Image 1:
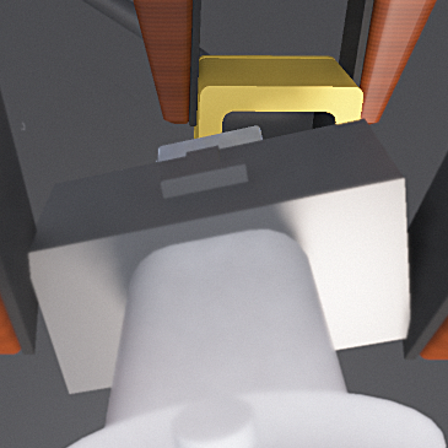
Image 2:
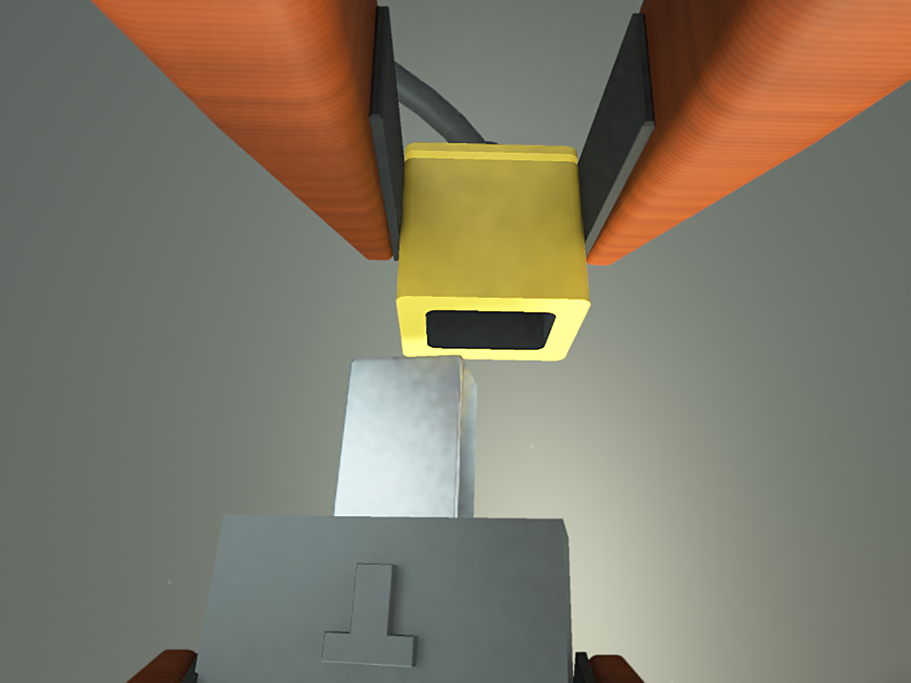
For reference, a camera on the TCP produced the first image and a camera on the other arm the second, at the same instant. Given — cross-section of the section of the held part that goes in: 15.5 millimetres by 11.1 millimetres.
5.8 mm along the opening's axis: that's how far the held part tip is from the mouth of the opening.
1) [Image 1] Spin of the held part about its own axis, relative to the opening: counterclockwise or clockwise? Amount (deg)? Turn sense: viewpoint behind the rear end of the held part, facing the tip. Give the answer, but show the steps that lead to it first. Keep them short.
Across its tip, its midline runs from (167,180) to (262,161)
Matched to the opening, that would run from (166,170) to (262,172)
So it's rolled about 13° counterclockwise
=> 13° counterclockwise
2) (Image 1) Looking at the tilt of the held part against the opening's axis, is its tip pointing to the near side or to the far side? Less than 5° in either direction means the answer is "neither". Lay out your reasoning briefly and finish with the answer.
Tip at (214,171)
50 mm back along its center line: (222,320)
If it were straight, that would be at (235,321)
The difference has a component of 3.7 px to the near side
At about 8.69 px/mm, that's 3.7 / 8.69 = 0.4 mm
Its rear end leans asin(0.4 / 50) = 0° that way
=> neither
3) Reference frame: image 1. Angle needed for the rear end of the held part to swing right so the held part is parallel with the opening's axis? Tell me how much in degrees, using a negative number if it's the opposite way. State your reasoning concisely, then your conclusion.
Tip at (214,171)
50 mm back along its center line: (222,320)
If it were straight, that would be at (235,321)
The difference has a component of 12.5 px left
At about 9.75 px/mm, that's 12.5 / 9.75 = 1.3 mm
Its rear end leans asin(1.3 / 50) = 1° that way, so its tip points right
=> +1
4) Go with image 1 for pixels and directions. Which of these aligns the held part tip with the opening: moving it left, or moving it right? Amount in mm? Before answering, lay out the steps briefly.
Tip at (214,171), opening at (276,155)
Gap along the axis ≈ 5.8 mm
Pushed straight in, it lands at (212,159)
Its miss has a component of 62.5 px left
Scale that way ≈ 6.39 px/mm
Offset = 62.5 / 6.39 = 9.8 mm
=> 9.8 mm right
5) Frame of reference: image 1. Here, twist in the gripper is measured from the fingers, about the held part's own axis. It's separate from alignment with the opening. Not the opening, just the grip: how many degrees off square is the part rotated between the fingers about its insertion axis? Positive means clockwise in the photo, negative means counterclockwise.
-13°
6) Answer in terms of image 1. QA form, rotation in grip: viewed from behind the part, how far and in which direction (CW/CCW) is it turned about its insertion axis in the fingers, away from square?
13° CCW
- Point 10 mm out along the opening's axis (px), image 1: (283,175)
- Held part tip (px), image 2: (416,370)
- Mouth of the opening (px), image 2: (488,331)
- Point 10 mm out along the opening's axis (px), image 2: (489,398)
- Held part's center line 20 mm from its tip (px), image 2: (406,519)
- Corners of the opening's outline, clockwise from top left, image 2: (424,309), (558,312), (543,350), (427,348)
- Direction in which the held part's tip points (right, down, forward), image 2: [0.04, -0.92, 0.40]
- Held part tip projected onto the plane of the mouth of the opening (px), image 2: (417,332)
